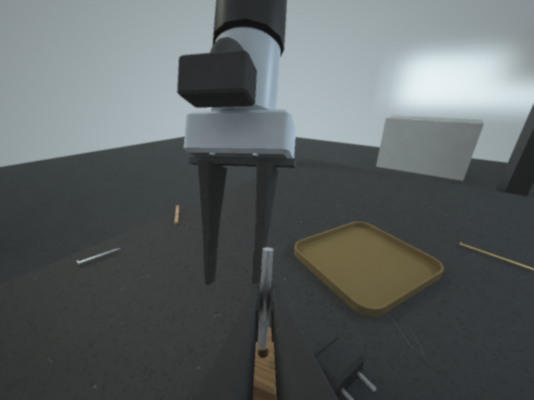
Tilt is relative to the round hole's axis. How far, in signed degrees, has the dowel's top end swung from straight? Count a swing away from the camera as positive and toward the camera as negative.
+18°
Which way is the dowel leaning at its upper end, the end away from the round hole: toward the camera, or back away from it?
Back away from it
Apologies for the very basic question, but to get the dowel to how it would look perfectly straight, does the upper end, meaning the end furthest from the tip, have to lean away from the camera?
No
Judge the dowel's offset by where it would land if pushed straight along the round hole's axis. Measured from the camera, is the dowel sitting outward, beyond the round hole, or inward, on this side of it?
Inward
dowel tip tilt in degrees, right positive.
-4
